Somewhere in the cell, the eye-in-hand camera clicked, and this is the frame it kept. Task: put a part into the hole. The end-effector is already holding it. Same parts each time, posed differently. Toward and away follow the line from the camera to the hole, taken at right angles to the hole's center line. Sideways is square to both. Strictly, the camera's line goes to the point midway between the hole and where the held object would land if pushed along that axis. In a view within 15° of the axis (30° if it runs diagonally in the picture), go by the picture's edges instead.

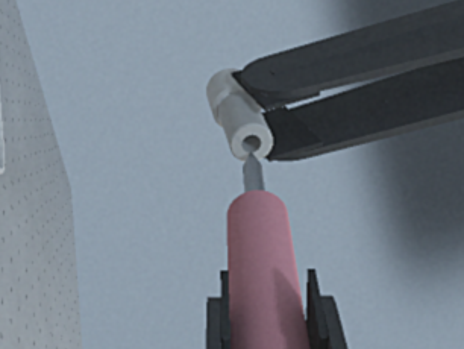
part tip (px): x=251, y=153

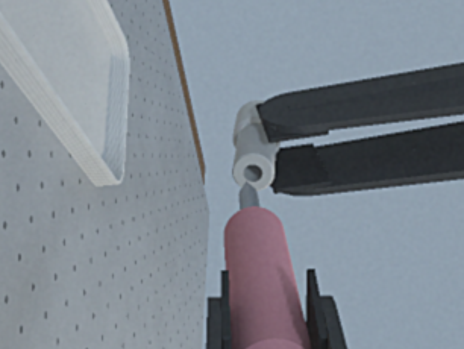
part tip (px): x=246, y=182

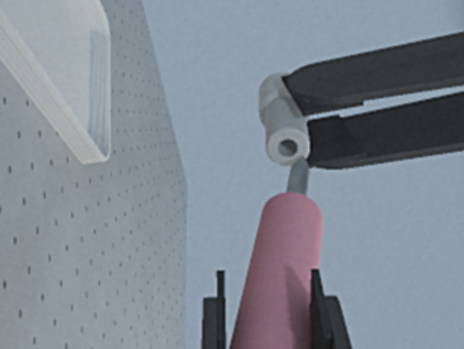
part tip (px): x=302, y=156

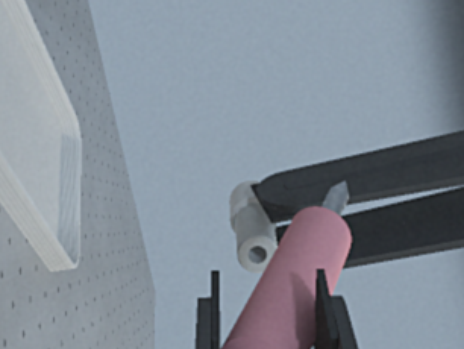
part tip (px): x=344, y=182

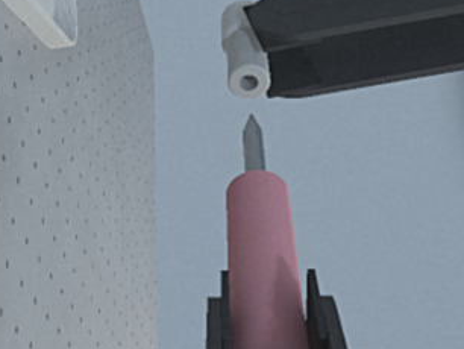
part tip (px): x=251, y=114

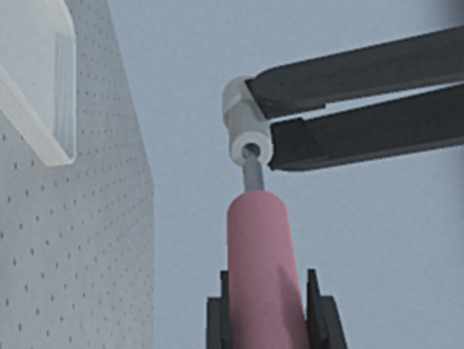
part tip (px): x=251, y=153

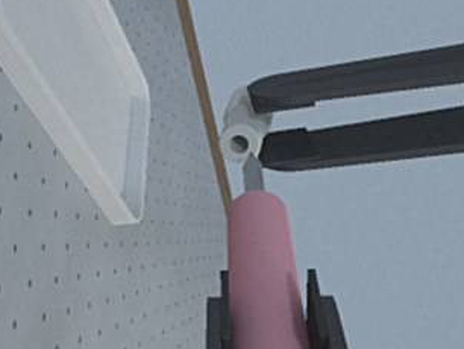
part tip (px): x=251, y=153

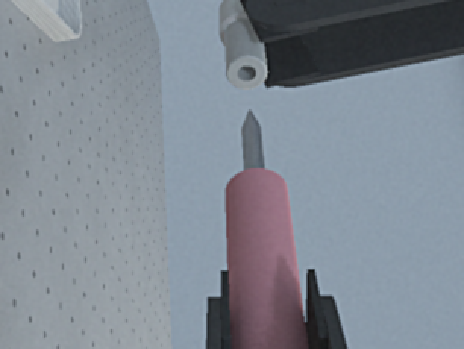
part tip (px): x=249, y=110
